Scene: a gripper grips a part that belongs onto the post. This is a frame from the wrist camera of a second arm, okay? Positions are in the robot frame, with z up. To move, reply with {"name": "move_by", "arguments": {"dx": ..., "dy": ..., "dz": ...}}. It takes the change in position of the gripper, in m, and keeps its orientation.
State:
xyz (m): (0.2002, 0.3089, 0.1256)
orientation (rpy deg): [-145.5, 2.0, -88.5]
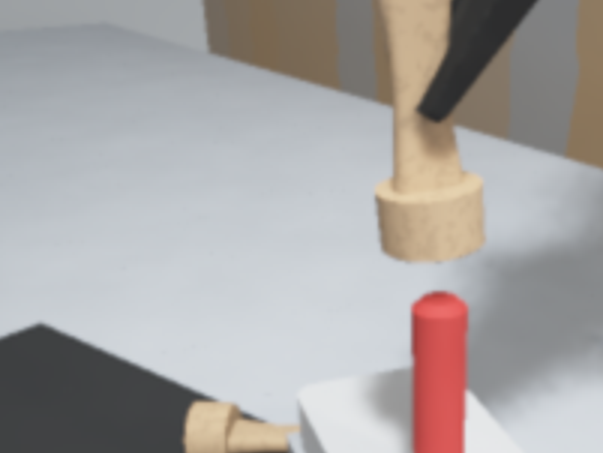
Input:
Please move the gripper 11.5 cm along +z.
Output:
{"name": "move_by", "arguments": {"dx": 0.0000, "dy": 0.0000, "dz": 0.1150}}
